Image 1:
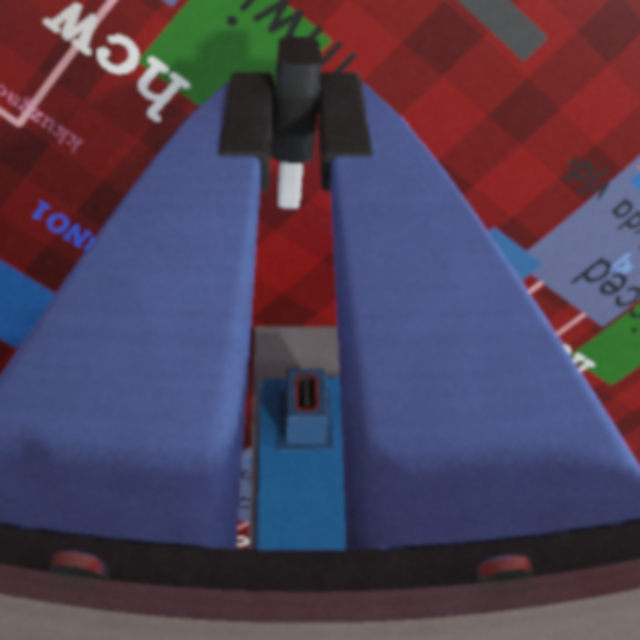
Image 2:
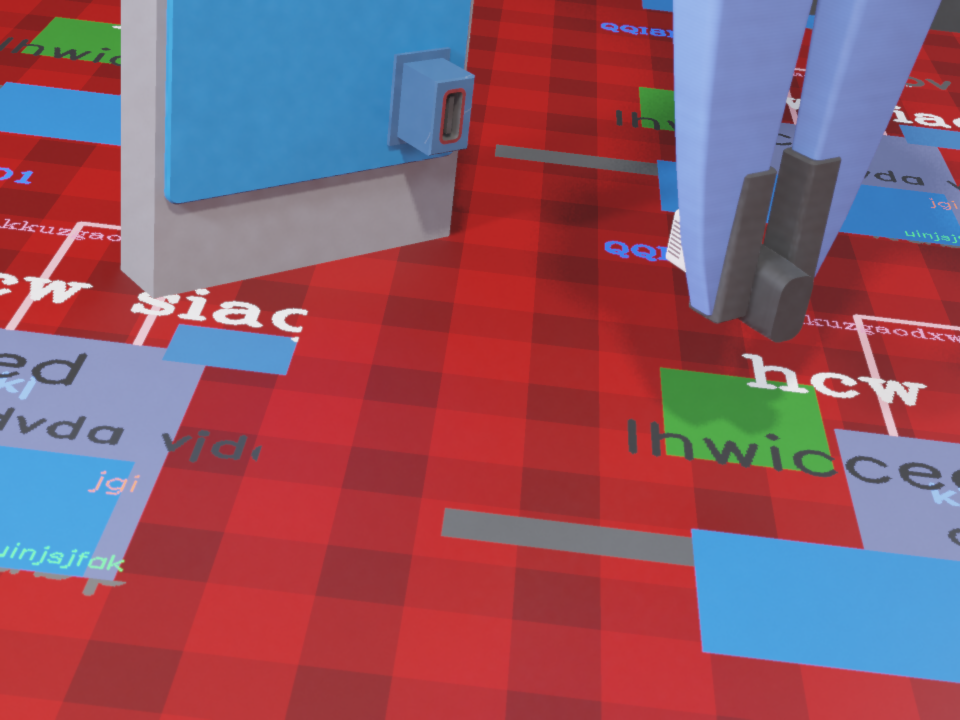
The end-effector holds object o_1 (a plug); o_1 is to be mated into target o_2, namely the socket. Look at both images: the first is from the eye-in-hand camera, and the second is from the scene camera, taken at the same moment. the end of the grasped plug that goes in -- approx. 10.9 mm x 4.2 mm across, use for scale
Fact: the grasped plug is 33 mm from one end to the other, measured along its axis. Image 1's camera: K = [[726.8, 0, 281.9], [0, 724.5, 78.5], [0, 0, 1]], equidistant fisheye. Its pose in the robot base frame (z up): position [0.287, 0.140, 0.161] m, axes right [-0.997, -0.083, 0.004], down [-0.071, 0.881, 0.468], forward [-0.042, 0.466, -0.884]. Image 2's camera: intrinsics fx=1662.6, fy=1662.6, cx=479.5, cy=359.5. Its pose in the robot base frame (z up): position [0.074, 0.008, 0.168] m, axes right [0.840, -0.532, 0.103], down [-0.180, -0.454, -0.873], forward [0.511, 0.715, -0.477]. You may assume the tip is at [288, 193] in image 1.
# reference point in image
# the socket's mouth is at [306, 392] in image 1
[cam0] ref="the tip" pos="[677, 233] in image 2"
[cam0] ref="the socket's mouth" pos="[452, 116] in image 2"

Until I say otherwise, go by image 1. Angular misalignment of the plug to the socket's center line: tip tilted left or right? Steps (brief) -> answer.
Tip at [288, 193]
30 mm back along its center line: [298, 64]
If it were straight, that would be at [290, 66]
The difference has a component of 7.8 px right
At about 5.27 px/mm, that's 7.8 / 5.27 = 1.5 mm
Its tail end leans asin(1.5 / 30) = 3° that way, so its tip points left
Final answer: Left
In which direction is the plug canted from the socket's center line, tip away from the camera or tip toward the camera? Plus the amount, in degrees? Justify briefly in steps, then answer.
Tip at [288, 193]
30 mm back along its center line: [298, 64]
If it were straight, that would be at [290, 66]
The difference has a component of 2.3 px away from the camera
At about 2.37 px/mm, that's 2.3 / 2.37 = 1.0 mm
Its tail end leans asin(1.0 / 30) = 2° that way, so its tip points toward the camera
Final answer: 2 degrees toward
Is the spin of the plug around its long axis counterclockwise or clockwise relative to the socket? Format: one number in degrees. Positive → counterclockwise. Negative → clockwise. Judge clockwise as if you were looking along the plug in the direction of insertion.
-1
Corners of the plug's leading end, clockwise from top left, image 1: [279, 178], [298, 179], [298, 208], [277, 207]
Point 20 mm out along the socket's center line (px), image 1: [309, 344]
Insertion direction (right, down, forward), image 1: [-0.01, 0.88, 0.47]
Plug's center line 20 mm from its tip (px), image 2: [745, 278]
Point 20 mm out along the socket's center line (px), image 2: [507, 148]
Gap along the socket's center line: 67.9 mm
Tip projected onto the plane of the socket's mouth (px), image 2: [473, 115]
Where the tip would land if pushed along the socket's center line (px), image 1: [285, 390]
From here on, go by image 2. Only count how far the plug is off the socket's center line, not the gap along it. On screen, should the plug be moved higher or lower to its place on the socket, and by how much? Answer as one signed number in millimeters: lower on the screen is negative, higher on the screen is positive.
-2.5 mm
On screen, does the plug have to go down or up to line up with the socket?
Down
